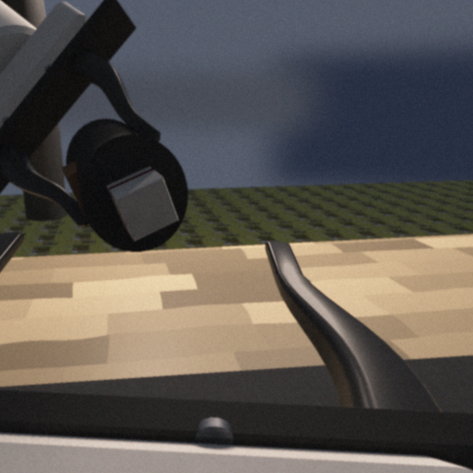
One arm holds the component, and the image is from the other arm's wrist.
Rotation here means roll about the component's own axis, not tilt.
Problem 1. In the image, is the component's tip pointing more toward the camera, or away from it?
toward
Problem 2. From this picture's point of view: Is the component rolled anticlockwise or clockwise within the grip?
clockwise
